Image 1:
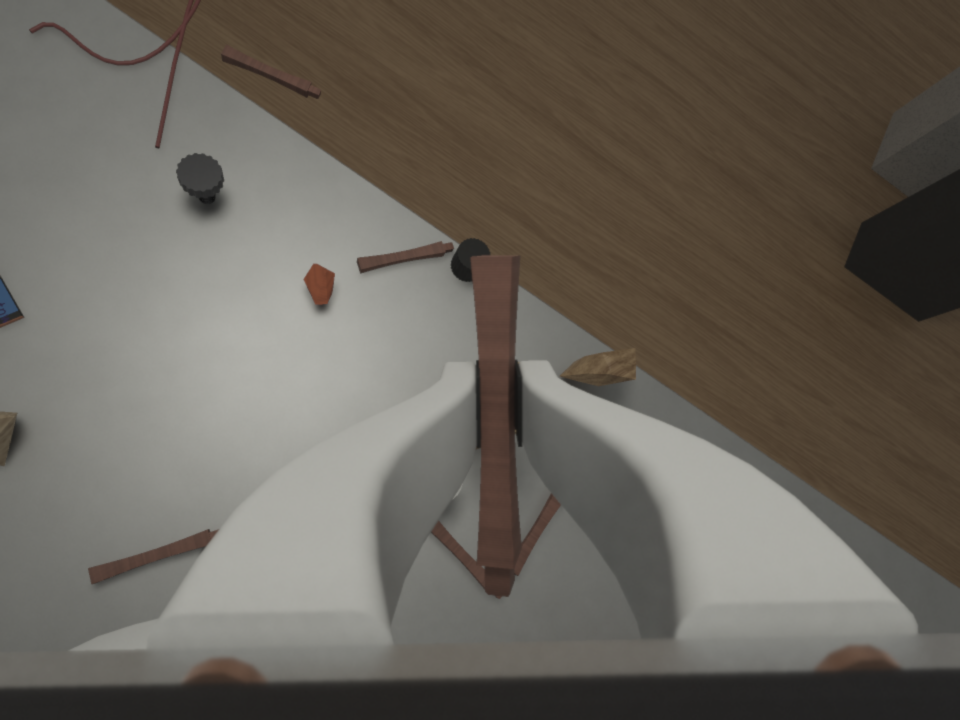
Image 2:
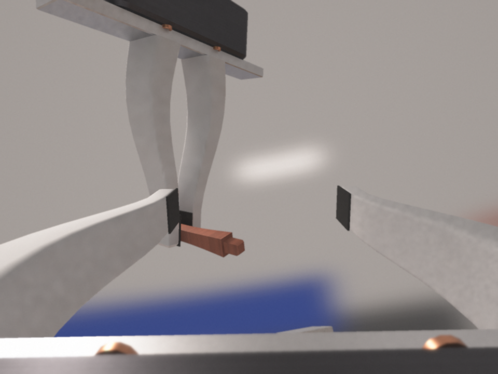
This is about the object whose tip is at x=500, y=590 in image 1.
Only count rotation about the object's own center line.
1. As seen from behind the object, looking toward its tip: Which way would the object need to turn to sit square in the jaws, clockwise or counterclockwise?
counterclockwise
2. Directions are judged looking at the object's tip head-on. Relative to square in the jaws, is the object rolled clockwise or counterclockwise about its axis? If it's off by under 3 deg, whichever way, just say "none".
counterclockwise
